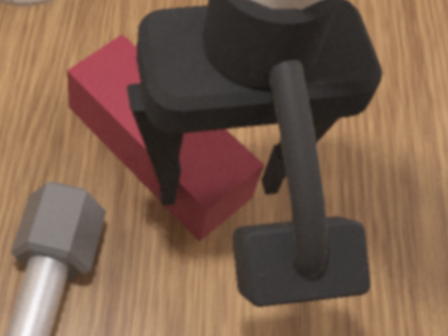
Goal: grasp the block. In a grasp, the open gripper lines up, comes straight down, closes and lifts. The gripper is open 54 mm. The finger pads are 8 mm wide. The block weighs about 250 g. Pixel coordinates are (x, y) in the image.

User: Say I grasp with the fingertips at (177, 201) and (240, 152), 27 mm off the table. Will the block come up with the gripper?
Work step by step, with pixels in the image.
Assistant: Way in: clear.
The fingers overlap it by 17 mm from their tips.
Width at the pads: 47 mm
Once gripped, the pads press on it head-on.
Weight: about 250 g
Center of mass: (159, 134), 45 mm horizontally from the middle of where it's gripped
The pads can hold that.
Answer: Yes.
